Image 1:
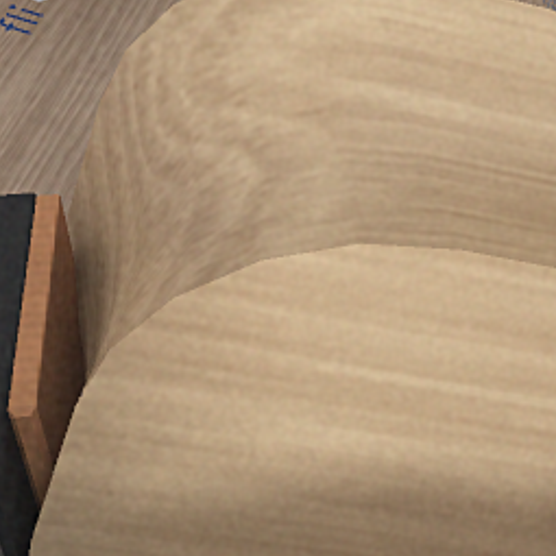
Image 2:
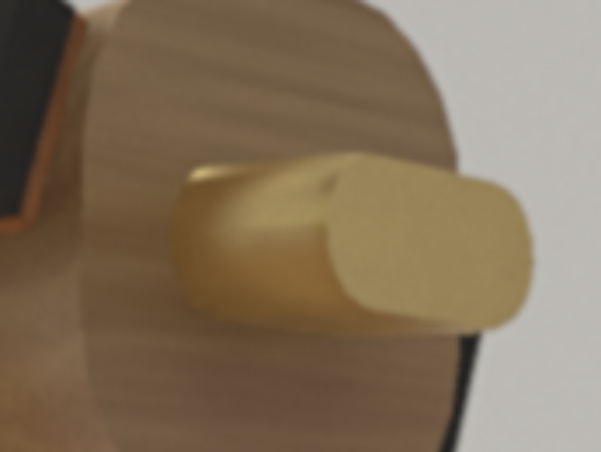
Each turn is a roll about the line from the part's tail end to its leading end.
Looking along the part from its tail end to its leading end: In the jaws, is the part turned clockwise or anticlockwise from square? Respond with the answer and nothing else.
clockwise
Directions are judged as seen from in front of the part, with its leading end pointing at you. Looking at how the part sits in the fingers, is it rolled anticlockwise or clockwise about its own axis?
anticlockwise
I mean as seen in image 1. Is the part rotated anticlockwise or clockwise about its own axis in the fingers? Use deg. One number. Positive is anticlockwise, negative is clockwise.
-20
